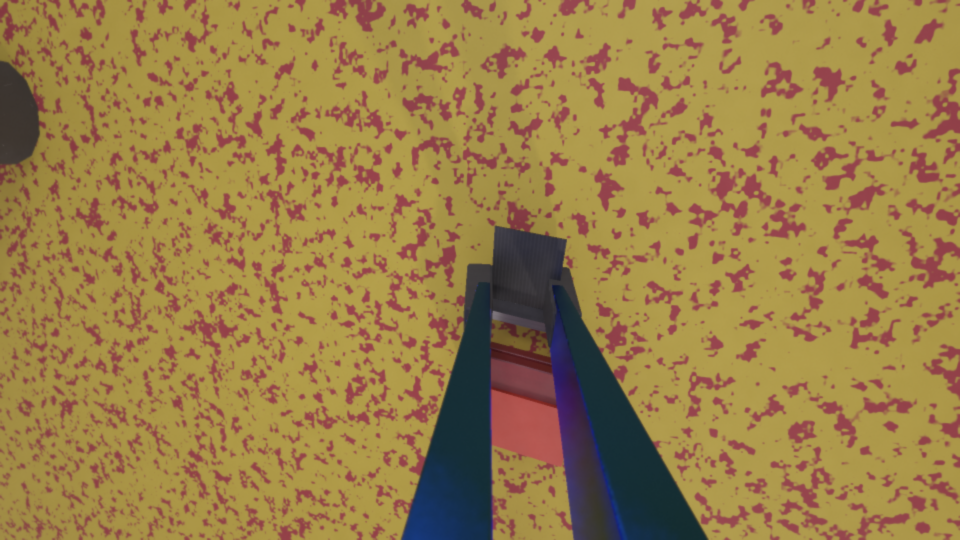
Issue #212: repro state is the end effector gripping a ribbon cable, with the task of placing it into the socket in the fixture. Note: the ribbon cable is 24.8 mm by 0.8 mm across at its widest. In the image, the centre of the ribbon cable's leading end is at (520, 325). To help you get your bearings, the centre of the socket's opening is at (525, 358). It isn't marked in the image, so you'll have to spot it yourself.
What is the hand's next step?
Swing the ribbon cable's back end 4 degrees right and 19 degrees farther from the camera, pivoting on its tip. Move the ribbon cable 4.2 mm right and 13.8 mm closer to the camera. Then push it straight in.
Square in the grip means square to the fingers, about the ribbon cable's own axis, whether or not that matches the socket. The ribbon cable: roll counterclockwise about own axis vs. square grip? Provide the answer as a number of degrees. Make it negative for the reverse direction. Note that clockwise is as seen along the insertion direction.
-18
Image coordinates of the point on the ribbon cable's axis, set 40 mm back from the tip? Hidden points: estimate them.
(530, 232)
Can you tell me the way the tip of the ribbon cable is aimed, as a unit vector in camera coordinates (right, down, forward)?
[-0.04, 0.84, 0.54]
